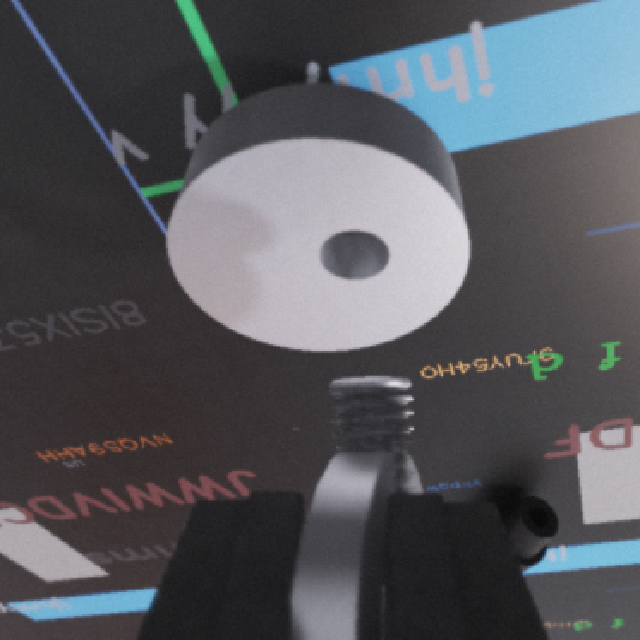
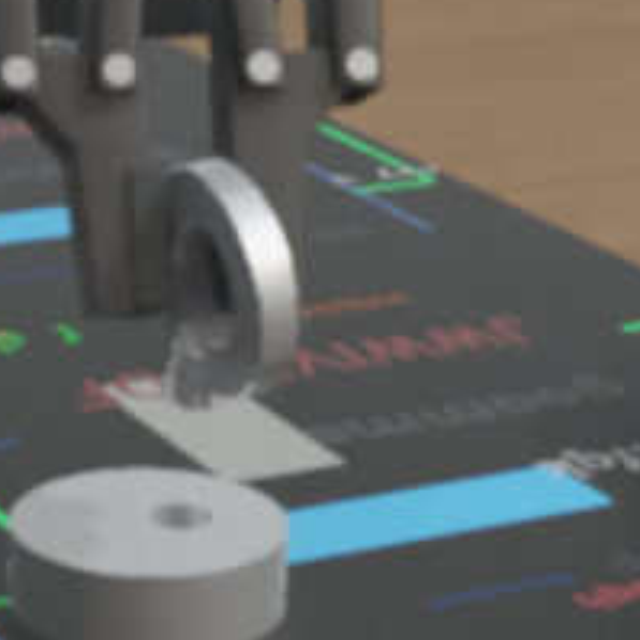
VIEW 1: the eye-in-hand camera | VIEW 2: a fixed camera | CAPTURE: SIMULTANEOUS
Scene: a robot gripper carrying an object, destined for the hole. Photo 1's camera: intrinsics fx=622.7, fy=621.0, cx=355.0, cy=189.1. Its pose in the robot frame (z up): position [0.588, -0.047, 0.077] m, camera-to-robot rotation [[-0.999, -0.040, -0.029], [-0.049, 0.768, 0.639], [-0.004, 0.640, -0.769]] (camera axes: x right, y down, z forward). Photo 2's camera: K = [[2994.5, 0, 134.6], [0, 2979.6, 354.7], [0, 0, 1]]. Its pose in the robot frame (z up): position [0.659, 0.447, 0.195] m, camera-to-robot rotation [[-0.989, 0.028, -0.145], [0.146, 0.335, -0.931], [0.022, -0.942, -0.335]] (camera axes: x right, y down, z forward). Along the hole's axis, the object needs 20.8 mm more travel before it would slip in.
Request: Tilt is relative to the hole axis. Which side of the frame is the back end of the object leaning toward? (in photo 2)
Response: Right

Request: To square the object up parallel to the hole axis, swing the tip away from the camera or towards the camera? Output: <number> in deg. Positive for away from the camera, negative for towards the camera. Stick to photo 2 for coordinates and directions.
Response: -27

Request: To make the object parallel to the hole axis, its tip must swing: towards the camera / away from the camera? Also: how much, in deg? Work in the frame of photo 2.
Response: towards, 27°

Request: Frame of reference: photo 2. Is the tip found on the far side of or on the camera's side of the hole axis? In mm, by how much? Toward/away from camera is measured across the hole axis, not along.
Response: far side, 0.5 mm

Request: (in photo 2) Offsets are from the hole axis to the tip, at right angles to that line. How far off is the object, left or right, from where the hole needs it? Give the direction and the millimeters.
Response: 1.9 mm right

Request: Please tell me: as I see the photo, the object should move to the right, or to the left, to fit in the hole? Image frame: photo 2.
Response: To the left
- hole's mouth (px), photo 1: (354, 255)
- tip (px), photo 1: (370, 381)
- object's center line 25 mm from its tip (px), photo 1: (377, 632)
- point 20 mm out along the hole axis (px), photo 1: (353, 376)
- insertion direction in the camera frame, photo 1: [0.00, -0.64, 0.77]
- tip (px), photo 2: (195, 392)
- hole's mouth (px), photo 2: (179, 516)
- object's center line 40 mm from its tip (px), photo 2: (235, 208)
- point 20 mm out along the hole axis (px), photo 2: (183, 397)
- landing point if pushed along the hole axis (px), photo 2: (192, 515)
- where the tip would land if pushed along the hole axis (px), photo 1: (368, 255)

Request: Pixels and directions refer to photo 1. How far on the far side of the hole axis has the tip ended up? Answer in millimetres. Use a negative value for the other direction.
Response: -0.1
